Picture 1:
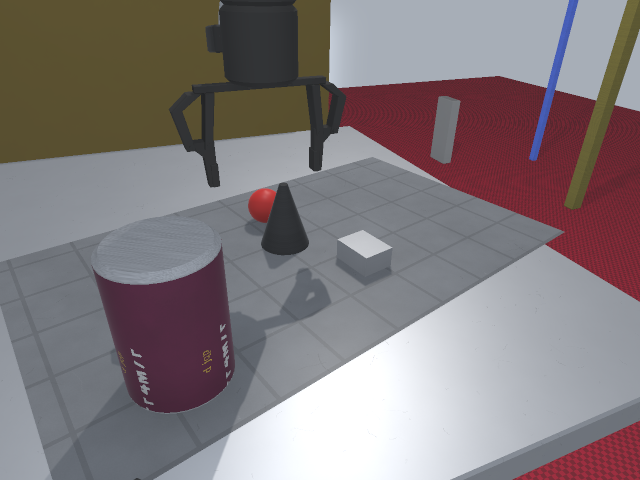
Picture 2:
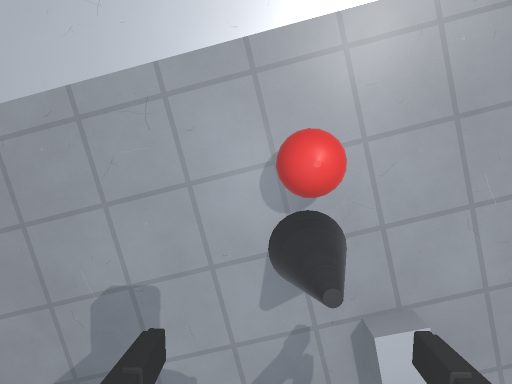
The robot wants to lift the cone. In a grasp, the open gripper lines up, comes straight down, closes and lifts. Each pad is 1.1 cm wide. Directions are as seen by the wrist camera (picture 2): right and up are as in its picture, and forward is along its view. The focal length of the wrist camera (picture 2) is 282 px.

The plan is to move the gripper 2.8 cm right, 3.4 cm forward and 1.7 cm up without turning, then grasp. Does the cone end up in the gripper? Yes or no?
Yes

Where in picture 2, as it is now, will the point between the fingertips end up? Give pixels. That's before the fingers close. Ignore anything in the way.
(336, 274)
